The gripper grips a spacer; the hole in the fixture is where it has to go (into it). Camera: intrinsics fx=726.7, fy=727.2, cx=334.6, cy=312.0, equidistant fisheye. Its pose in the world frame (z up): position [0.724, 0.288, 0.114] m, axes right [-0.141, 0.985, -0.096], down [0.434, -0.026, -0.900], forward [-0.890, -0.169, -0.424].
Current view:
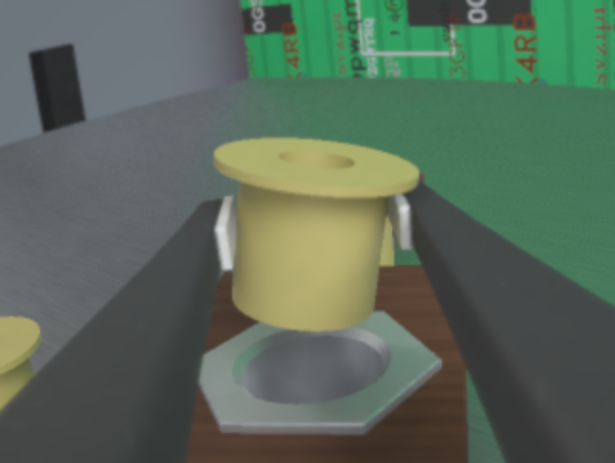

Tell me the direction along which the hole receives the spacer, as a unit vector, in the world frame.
[0.00, 0.00, -1.00]

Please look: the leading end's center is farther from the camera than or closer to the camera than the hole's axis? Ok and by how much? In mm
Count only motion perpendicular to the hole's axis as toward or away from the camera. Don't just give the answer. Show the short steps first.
Leading end at (303, 299), hole at (311, 360)
Gap along the axis ≈ 15.3 mm
Pushed straight in, it lands at (310, 361)
Its miss has a component of 0.2 px closer to the camera
Scale that way ≈ 2.12 px/mm
Offset = 0.2 / 2.12 = 0.1 mm
=> Closer, 0.1 mm

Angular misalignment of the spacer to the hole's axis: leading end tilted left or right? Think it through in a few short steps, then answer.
Leading end at (303, 299)
30 mm back along its center line: (316, 164)
If it were straight, that would be at (286, 165)
The difference has a component of 29.7 px right
At about 4.93 px/mm, that's 29.7 / 4.93 = 6.0 mm
Its tail end leans asin(6.0 / 30) = 12° that way, so its leading end points left
=> Left

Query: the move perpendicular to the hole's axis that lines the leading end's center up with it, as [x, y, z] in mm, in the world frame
[-0.1, 0.0, 0.0]

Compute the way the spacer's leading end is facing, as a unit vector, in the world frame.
[0.04, -0.20, -0.98]

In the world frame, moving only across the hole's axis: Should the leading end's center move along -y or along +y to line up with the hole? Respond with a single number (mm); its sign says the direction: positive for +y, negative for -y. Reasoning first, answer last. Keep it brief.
Move right ≈ 0.1 mm, along [-0.23, 0.97, 0.00]
Move farther from the camera ≈ 0.1 mm, along [-0.97, -0.23, 0.00]
y: 0.1 × 0.97 + 0.1 × -0.23 = 0.1 mm
=> 0.1

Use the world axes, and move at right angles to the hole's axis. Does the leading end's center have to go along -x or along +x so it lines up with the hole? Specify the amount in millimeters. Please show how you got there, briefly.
Move right ≈ 0.1 mm, along [-0.23, 0.97, 0.00]
Move farther from the camera ≈ 0.1 mm, along [-0.97, -0.23, 0.00]
x: 0.1 × -0.23 + 0.1 × -0.97 = -0.1 mm
=> -x, 0.1 mm

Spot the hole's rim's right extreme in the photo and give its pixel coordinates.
(381, 351)

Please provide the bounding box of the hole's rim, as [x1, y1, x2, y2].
[241, 328, 382, 398]

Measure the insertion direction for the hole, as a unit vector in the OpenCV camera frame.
[0.10, 0.90, 0.42]

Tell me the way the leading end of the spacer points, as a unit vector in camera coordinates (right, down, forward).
[-0.11, 0.91, 0.41]

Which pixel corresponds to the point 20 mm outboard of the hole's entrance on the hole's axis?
(300, 279)
